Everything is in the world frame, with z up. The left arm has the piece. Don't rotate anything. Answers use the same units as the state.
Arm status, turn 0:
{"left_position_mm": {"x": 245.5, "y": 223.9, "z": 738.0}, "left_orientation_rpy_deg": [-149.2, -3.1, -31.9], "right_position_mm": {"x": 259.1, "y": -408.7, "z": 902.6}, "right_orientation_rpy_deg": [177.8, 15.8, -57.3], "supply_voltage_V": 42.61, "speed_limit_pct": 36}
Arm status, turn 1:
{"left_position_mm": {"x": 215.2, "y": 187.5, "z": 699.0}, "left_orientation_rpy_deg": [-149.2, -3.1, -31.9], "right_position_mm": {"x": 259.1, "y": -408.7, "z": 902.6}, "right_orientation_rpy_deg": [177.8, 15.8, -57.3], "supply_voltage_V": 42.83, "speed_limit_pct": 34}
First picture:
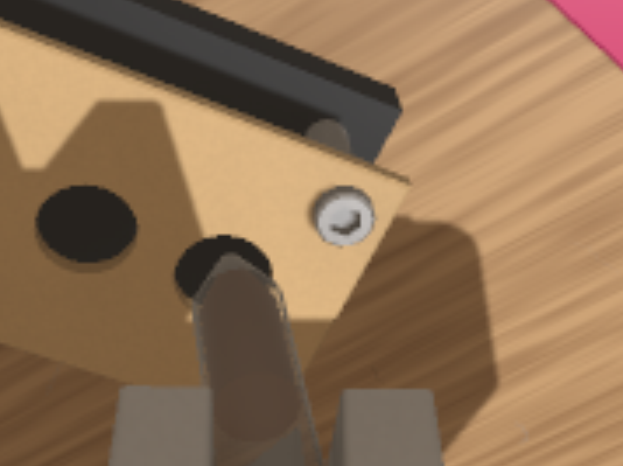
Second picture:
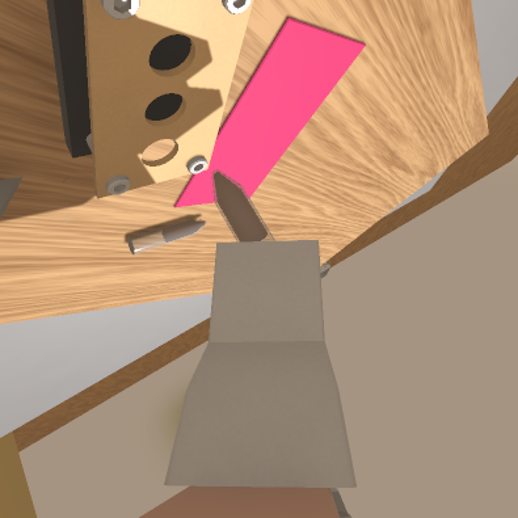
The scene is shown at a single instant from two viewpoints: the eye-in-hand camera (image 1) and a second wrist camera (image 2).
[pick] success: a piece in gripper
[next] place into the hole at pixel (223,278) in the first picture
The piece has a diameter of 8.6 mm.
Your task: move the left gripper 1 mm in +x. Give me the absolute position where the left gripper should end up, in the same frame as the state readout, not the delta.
{"x": 216.2, "y": 187.5, "z": 699.0}

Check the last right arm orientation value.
[177.8, 15.8, -57.3]
